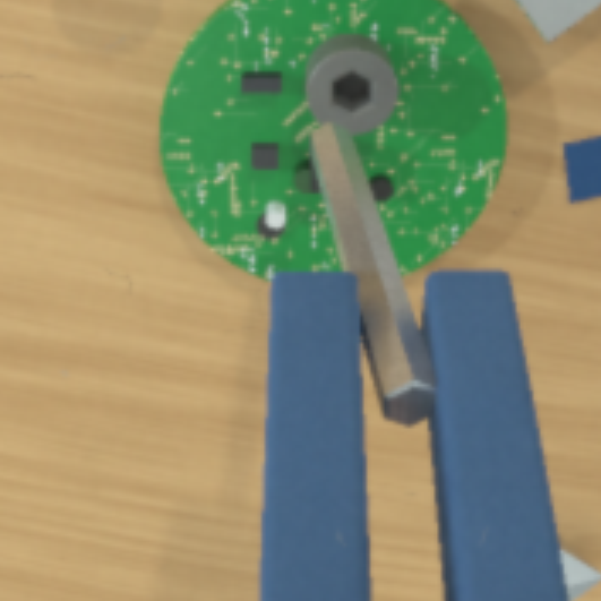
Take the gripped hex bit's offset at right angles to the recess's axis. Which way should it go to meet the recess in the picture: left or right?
Right
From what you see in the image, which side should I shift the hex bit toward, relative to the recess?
The right
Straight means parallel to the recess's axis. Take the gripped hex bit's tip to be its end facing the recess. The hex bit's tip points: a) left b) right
a
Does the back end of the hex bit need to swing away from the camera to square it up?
No
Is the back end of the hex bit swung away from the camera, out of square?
Yes
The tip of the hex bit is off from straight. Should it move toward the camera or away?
away
